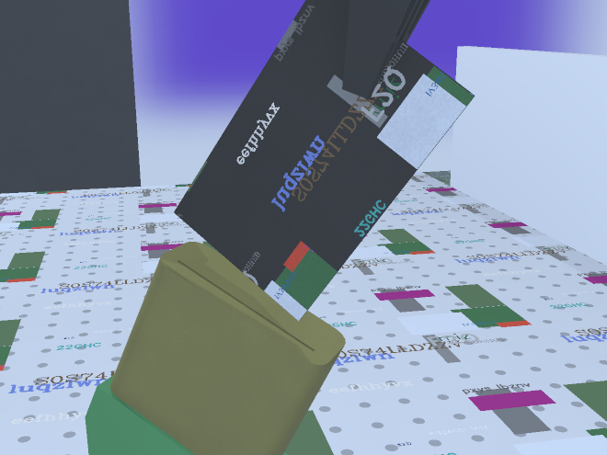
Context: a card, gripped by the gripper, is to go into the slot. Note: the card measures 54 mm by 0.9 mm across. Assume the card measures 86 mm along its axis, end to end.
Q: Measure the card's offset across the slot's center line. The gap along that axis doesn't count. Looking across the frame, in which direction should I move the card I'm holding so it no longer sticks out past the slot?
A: To the right.
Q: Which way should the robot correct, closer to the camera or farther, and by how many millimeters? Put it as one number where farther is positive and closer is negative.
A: -2.6 mm
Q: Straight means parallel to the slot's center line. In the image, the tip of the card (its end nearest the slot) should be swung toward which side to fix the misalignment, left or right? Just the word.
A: right
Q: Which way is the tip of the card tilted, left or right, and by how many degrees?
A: Left, 9 degrees
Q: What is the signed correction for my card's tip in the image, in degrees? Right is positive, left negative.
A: 9°
